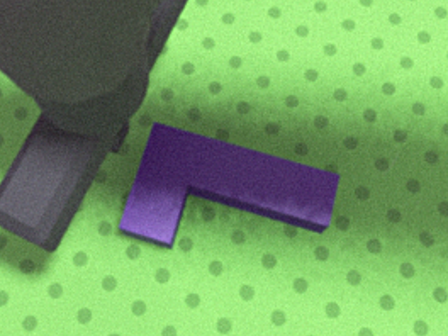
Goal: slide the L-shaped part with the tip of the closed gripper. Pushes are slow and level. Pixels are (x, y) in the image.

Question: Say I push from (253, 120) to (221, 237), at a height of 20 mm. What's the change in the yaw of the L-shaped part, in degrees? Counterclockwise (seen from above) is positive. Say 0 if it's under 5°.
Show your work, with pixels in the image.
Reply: In the image, it goes mostly down.
The center of mass is at (218, 185).
The push's line passes right of the center of mass.
Pushing down, right of the center of mass, turns it clockwise.
Answer: -41
